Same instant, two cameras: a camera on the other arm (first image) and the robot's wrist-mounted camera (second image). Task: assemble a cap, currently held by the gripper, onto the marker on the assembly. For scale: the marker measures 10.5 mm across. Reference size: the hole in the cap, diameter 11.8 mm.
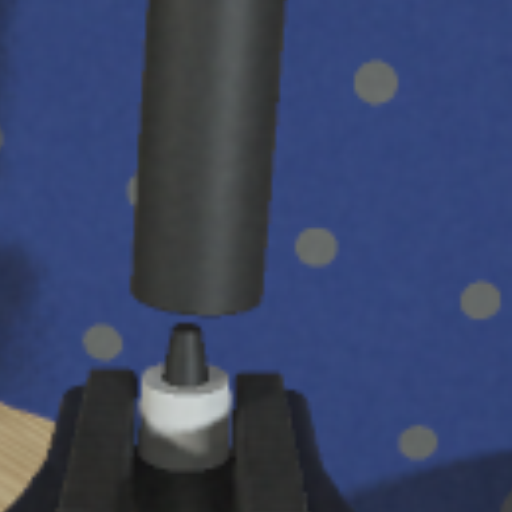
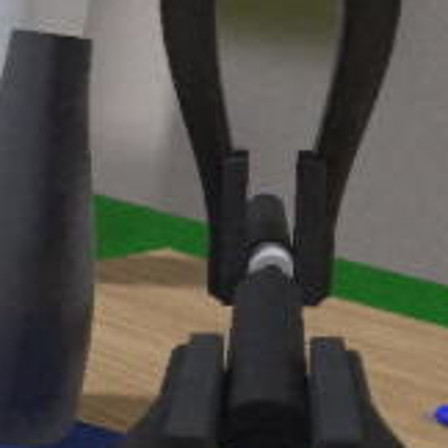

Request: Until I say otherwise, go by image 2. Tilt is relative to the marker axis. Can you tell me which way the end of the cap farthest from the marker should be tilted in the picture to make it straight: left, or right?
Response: Right

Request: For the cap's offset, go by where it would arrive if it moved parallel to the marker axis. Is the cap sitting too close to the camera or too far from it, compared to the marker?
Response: Too far

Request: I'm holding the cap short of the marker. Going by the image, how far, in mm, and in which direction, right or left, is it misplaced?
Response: 1.3 mm, left

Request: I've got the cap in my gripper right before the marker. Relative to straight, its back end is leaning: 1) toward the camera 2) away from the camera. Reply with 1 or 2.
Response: 2
